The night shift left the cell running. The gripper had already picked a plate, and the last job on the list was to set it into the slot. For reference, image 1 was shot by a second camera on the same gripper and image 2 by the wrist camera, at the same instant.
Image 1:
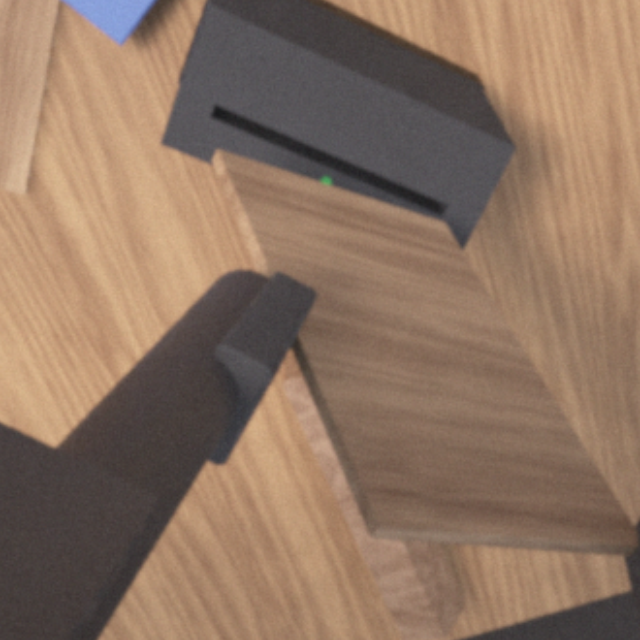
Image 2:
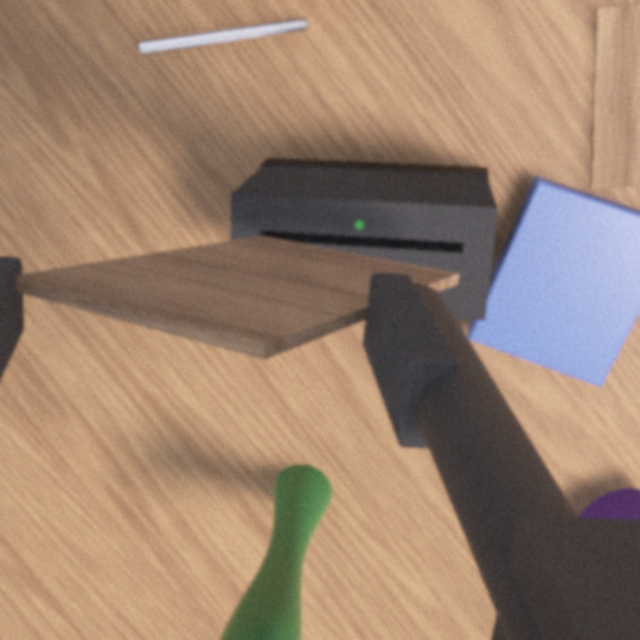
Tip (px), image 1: (337, 193)
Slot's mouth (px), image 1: (334, 163)
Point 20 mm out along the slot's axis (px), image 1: (338, 200)
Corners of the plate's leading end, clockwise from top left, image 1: (217, 148), (444, 221), (438, 231), (211, 159)
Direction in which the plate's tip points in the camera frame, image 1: [-0.39, -0.70, 0.60]
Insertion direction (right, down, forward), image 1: [-0.16, -0.54, 0.83]
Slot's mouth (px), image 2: (358, 241)
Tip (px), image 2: (353, 258)
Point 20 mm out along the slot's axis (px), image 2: (351, 263)
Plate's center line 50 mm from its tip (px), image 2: (236, 286)
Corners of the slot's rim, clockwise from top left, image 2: (259, 230), (463, 242), (462, 253), (258, 240)
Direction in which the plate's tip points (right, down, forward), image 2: [0.55, -0.14, 0.82]
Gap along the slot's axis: 16.2 mm
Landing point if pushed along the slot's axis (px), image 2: (358, 241)
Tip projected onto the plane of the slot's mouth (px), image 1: (333, 163)
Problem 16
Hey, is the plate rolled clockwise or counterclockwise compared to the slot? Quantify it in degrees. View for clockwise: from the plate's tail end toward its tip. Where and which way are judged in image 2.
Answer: Clockwise, 3°
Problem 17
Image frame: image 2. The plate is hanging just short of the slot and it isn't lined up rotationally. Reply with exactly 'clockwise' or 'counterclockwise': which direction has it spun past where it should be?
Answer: clockwise
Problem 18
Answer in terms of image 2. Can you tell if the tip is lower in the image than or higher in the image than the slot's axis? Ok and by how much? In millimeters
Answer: Higher, 0.1 mm
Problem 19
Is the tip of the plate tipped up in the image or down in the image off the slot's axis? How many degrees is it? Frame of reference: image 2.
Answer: Down, 7°
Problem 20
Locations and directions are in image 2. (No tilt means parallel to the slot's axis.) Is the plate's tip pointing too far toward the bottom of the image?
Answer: Yes
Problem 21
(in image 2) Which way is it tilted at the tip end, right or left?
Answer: right
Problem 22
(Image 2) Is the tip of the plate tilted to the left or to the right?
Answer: The tip is tilted to the right.
